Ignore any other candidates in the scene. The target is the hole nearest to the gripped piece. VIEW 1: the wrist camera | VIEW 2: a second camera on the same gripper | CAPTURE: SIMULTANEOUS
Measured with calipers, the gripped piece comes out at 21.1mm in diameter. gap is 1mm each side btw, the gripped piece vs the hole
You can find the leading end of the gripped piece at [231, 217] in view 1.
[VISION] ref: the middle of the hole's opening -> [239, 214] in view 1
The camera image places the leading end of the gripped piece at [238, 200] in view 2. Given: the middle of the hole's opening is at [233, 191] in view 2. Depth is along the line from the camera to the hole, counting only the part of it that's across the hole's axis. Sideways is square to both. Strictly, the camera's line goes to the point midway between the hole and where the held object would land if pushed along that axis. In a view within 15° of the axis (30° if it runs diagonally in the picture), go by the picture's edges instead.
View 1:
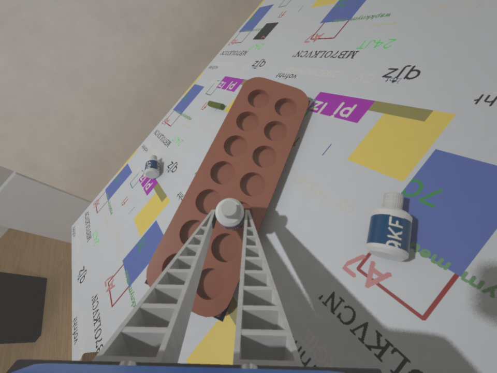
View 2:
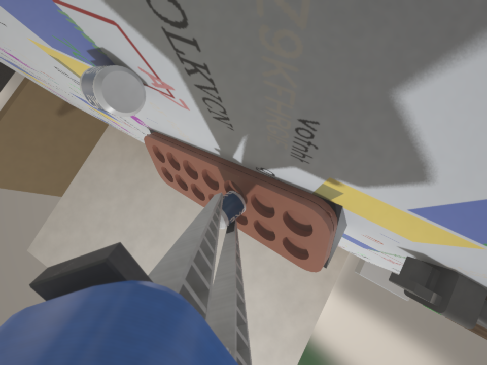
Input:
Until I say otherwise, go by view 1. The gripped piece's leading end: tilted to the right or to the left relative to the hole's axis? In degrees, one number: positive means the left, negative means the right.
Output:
3
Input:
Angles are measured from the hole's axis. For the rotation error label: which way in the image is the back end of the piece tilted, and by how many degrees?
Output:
Right, 3°
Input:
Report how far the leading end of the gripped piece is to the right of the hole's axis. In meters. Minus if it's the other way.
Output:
-0.0070
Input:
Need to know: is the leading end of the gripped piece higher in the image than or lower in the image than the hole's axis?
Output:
Lower
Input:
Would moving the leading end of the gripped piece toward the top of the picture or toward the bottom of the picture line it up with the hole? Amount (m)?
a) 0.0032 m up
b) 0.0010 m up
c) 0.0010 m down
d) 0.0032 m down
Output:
a
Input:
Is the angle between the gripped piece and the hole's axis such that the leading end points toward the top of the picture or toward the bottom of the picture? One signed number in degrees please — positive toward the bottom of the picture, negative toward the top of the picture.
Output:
-1
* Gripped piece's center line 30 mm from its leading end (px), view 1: [229, 210]
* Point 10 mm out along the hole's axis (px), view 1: [238, 211]
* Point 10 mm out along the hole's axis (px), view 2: [225, 198]
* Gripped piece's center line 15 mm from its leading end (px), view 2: [225, 210]
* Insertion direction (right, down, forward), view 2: [0.64, -0.53, 0.55]
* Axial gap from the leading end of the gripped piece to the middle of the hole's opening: 0.0020 m
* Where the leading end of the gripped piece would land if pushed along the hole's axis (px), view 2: [239, 199]
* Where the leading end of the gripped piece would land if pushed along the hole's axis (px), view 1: [231, 218]
